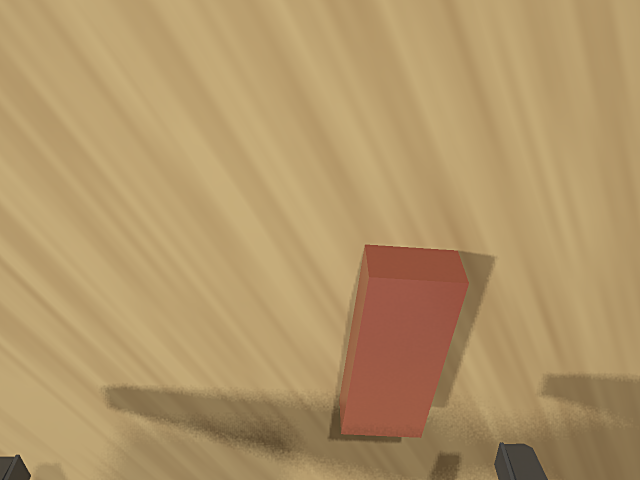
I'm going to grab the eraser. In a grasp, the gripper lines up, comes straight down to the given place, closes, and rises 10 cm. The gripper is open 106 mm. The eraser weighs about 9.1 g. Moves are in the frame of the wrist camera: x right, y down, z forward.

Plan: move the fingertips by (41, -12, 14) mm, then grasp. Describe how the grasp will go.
It's held firmly, and lifts cleanly.
